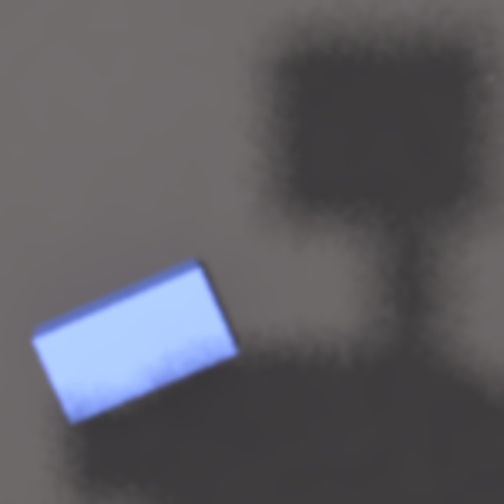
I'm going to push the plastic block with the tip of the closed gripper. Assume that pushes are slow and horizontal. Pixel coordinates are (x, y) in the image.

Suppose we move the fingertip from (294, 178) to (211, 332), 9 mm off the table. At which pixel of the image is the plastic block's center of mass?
(134, 339)

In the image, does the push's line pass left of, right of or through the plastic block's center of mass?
Right of it

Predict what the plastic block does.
It slides, and turns clockwise by about 25° (seen from above).
